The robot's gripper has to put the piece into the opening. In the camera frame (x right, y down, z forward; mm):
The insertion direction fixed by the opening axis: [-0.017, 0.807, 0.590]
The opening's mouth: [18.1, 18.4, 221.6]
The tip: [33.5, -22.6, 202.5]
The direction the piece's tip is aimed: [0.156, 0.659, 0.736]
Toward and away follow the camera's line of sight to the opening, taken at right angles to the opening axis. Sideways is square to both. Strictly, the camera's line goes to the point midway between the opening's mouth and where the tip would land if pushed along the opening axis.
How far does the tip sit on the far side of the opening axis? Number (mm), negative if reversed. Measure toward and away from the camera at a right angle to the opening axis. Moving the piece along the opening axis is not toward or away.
11
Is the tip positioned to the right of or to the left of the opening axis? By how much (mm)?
right, 13 mm
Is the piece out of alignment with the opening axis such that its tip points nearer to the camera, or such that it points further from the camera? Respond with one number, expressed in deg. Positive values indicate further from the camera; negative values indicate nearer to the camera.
13
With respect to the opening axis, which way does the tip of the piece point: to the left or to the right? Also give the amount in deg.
right, 8 deg
